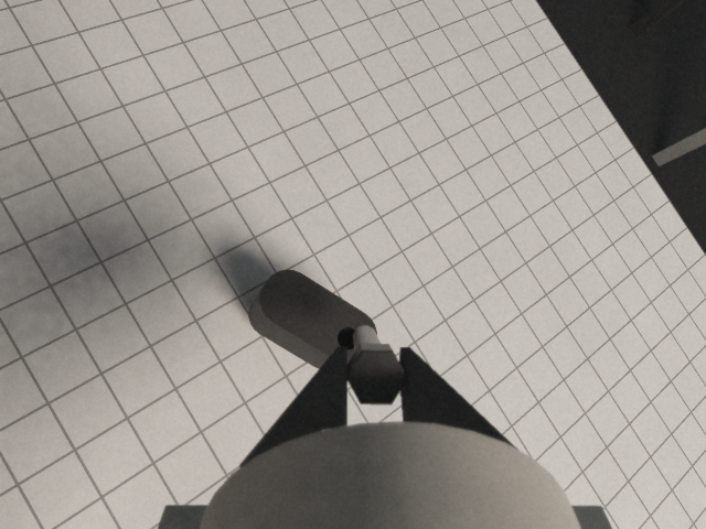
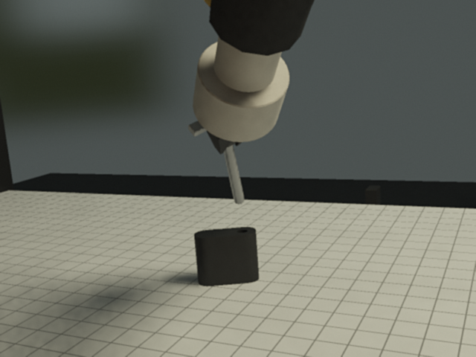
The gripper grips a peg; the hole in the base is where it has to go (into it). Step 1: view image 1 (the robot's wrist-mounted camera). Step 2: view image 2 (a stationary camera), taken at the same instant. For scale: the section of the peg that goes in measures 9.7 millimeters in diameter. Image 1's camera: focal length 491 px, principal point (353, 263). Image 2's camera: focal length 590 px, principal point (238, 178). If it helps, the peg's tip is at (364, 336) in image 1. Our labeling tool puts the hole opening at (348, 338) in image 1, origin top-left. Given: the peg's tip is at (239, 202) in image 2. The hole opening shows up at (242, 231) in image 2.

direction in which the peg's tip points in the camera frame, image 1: [-0.02, 0.01, 1.00]
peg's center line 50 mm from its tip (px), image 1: (371, 358)
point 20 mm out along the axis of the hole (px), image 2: (240, 211)
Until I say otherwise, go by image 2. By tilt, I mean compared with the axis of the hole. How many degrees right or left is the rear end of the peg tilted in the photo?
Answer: 6° left.
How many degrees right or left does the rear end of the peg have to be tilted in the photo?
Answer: 6° right.
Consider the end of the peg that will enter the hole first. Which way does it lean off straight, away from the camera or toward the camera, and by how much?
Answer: Away from the camera, 21°
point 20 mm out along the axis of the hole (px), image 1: (361, 333)
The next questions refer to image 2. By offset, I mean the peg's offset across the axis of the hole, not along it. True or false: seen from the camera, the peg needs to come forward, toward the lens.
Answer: False
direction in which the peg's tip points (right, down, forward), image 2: [0.17, 0.83, 0.53]
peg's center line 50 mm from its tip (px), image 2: (230, 157)
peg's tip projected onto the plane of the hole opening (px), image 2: (241, 232)
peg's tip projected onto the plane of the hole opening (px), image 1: (344, 343)
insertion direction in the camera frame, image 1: [-0.30, 0.24, 0.92]
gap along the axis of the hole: 29.8 mm
